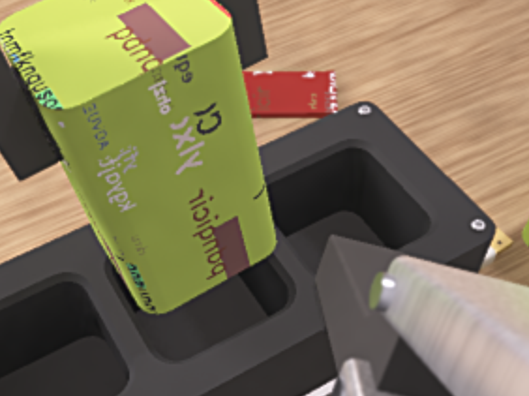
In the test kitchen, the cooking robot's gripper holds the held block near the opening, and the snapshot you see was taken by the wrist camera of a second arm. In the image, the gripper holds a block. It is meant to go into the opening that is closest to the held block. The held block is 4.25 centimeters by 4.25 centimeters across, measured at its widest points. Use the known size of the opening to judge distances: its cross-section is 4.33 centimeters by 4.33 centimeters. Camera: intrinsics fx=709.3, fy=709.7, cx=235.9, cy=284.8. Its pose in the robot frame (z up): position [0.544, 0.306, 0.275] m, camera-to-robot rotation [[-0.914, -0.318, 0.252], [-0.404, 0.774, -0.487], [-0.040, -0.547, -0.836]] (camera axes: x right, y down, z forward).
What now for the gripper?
Tilt the block's rear end 7° right and 6° to the near side, pivoting on its lower end. Move the block 2.2 mm right and 5.5 mm to the near side. Then push it straight in.
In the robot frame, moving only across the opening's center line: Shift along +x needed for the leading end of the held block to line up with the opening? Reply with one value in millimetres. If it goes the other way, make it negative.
-4.9
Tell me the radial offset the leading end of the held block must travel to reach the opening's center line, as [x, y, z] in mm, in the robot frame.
[-4.9, 3.4, 0.0]
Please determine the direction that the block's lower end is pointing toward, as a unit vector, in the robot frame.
[-0.16, 0.01, -0.99]
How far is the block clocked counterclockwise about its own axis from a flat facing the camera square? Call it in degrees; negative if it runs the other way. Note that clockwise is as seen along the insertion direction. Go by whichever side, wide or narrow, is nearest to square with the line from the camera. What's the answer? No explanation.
+12
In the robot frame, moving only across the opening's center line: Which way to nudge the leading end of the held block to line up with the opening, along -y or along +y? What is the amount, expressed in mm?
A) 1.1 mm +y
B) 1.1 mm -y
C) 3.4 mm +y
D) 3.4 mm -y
C
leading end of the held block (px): [184, 236]
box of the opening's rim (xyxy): [102, 200, 298, 366]
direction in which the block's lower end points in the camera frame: [0.18, 0.60, 0.78]
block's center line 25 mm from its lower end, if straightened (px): [174, 177]
